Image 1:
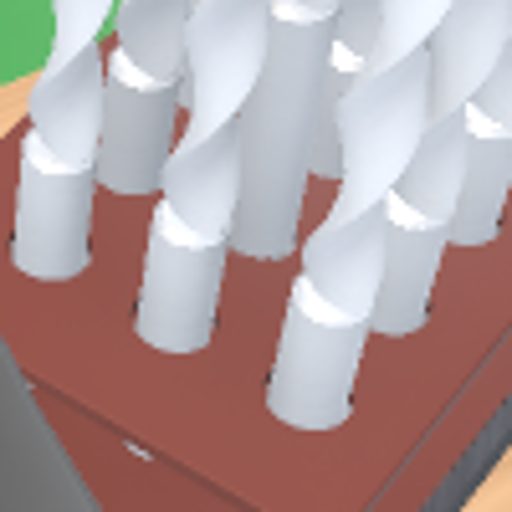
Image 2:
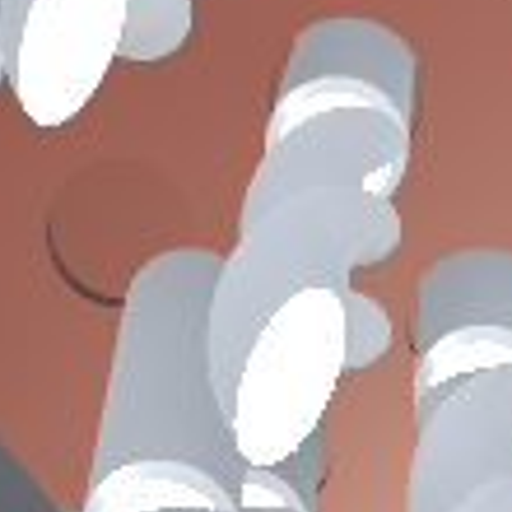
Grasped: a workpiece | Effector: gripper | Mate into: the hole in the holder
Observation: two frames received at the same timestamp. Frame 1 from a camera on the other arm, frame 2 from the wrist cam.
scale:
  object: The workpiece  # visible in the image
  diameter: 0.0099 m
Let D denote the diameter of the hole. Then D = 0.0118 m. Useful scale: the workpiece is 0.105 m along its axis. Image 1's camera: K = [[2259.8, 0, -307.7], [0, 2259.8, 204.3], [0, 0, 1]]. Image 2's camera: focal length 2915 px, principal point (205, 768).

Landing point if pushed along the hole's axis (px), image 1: (249, 268)
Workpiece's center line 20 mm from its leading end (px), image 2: (179, 396)
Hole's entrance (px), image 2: (121, 233)
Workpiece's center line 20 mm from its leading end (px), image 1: (274, 135)
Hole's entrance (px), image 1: (255, 230)
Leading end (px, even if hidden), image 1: (257, 232)

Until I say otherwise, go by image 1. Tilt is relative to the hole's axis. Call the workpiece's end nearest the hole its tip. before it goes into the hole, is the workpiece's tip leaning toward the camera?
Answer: no

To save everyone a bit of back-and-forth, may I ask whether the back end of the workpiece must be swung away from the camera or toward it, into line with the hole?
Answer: Away
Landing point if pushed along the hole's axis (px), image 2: (198, 284)
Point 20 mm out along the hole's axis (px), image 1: (276, 130)
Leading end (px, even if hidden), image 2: (190, 308)

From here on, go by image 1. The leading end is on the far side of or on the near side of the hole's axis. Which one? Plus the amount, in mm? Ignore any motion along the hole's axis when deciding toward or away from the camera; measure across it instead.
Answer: 7.2 mm to the near side

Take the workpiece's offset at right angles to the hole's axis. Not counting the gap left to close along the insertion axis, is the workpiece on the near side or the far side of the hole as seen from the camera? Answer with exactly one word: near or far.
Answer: near
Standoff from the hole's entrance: 7.4 mm
